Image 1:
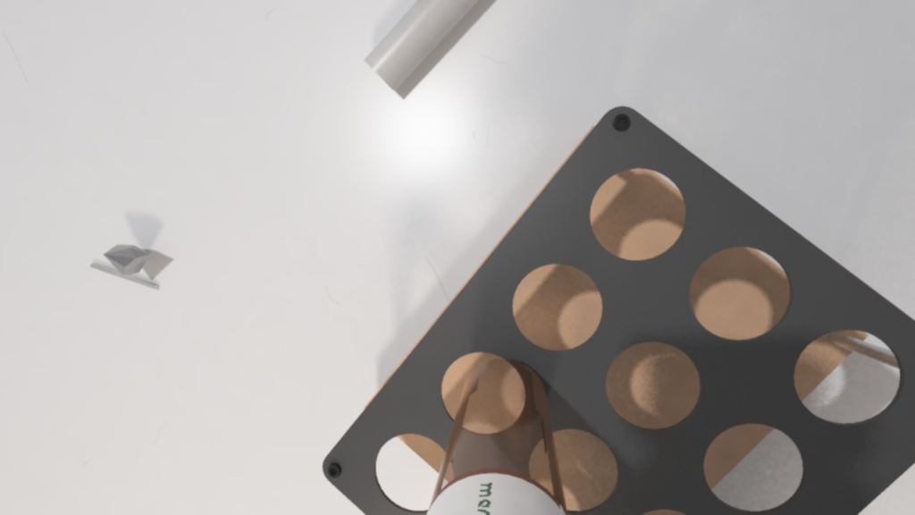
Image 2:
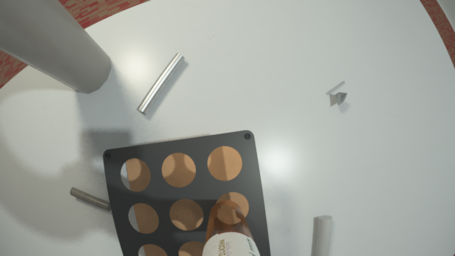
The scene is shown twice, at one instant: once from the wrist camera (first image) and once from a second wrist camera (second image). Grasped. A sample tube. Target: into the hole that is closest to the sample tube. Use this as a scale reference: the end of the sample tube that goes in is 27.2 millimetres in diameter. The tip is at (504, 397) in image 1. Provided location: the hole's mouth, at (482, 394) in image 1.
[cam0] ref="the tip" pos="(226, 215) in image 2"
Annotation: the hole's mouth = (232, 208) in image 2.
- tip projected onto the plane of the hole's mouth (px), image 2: (226, 215)
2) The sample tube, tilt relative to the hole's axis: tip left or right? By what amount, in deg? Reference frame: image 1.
3 degrees left
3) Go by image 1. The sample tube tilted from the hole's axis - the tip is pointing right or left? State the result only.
left
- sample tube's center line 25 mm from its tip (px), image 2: (227, 226)
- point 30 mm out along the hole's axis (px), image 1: (469, 433)
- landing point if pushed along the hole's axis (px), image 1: (504, 395)
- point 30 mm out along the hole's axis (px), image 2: (237, 219)
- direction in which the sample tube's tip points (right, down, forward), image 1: [0.13, -0.10, 0.99]
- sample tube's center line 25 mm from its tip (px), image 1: (502, 433)
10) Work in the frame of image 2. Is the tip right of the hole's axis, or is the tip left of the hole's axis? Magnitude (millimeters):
6 mm left
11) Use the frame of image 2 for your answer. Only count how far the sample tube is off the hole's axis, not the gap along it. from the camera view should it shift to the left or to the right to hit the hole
to the right
